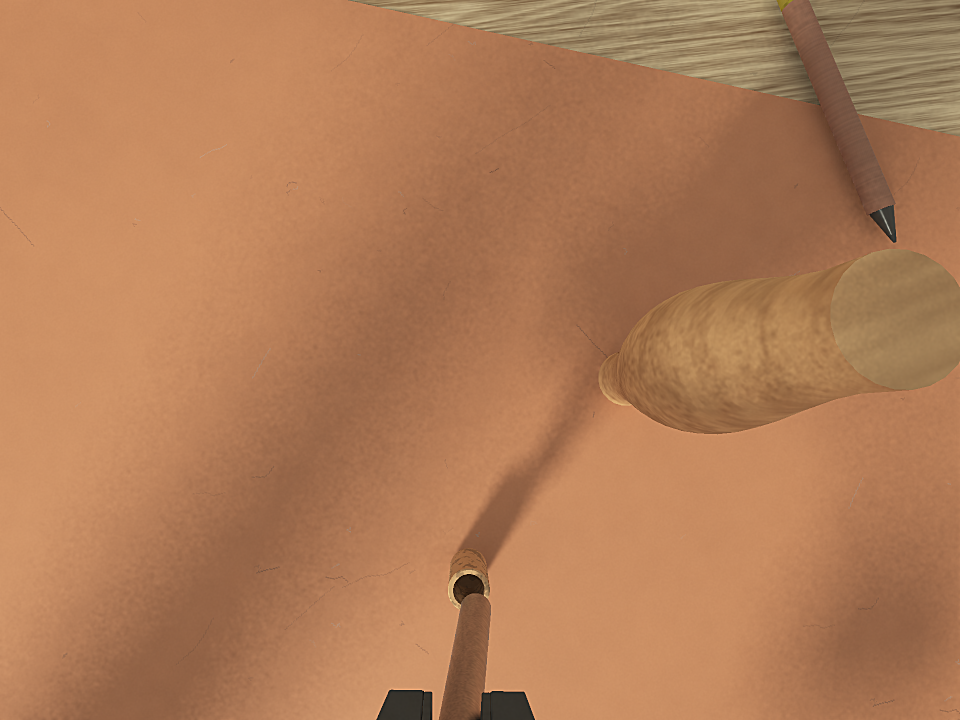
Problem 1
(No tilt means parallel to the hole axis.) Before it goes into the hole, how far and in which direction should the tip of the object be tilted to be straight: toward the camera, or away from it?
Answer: 8.3° away from the camera

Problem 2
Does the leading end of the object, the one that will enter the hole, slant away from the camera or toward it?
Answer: toward

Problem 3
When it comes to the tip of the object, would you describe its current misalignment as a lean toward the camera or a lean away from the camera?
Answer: Toward

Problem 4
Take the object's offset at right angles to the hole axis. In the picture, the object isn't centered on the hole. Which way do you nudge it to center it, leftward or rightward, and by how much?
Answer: Leftward, 1.9 mm

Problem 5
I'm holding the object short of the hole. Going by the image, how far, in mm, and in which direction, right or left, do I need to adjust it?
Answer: 1.9 mm, left

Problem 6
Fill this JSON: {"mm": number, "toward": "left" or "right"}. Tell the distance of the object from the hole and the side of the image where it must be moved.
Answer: {"mm": 1.9, "toward": "left"}

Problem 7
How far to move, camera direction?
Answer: 3.0 mm toward the camera.

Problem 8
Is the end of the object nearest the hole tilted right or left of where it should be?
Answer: right
